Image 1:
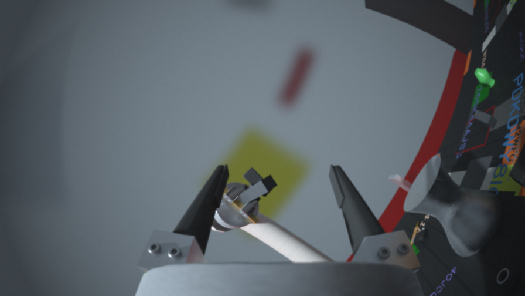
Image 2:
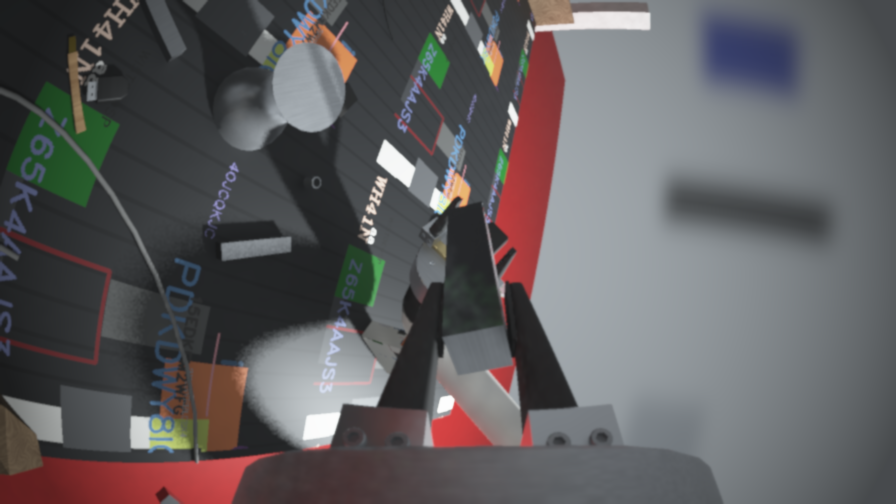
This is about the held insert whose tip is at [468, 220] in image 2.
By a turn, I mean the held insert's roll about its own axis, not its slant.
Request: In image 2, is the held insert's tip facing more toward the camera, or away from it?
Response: Away

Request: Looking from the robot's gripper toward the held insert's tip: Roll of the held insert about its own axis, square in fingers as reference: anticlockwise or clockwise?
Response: Anticlockwise

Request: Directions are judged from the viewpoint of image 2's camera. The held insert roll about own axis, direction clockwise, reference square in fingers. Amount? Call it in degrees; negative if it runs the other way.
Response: -13
